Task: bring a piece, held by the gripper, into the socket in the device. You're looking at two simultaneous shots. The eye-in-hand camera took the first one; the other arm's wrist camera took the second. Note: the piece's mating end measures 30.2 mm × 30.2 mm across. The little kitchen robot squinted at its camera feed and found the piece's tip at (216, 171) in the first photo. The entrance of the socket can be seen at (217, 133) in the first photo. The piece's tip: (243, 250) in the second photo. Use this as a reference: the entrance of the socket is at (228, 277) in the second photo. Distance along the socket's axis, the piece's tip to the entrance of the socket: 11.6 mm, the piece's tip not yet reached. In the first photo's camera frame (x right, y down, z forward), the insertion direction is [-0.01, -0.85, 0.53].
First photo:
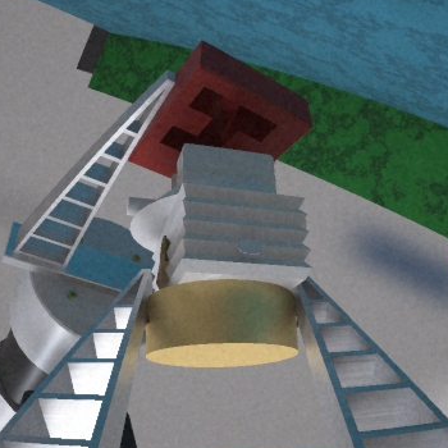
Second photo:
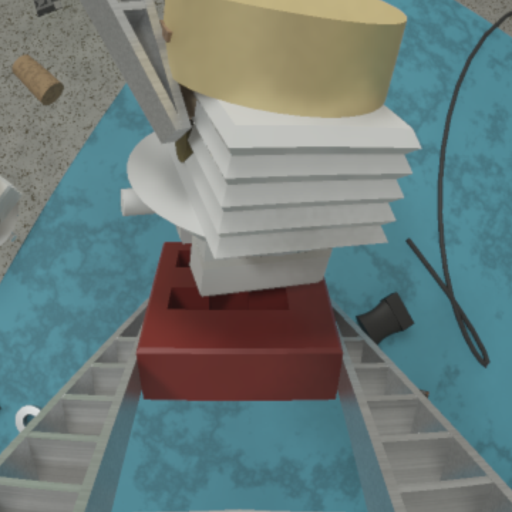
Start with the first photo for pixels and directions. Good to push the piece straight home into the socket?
Not yet. Swing the piece's tail end 11 deg toward the camera, pivoting on its leading end. Roll it 18 deg clockwise, as seen from its tail end. Move the piece 7.2 mm toward the camera. Then push it straight in.
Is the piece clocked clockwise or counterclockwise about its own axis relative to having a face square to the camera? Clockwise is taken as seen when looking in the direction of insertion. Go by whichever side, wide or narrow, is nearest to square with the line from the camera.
Clockwise
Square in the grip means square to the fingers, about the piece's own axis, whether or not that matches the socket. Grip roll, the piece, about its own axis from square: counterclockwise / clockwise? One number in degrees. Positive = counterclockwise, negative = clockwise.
-16
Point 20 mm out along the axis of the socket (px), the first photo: (217, 175)
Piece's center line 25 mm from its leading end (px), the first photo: (218, 236)
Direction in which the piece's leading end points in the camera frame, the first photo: [-0.03, -0.93, 0.35]
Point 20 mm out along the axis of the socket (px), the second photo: (228, 210)
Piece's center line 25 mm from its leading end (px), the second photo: (258, 163)
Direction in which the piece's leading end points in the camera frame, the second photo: [-0.13, 0.74, 0.66]
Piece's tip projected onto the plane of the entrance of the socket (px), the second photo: (243, 289)
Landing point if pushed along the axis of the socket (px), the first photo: (217, 147)
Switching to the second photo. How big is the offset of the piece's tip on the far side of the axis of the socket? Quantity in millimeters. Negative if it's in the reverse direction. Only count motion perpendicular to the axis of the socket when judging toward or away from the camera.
-6.1
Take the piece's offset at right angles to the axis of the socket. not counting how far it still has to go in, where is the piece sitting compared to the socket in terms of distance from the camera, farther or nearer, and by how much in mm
nearer, 6.1 mm
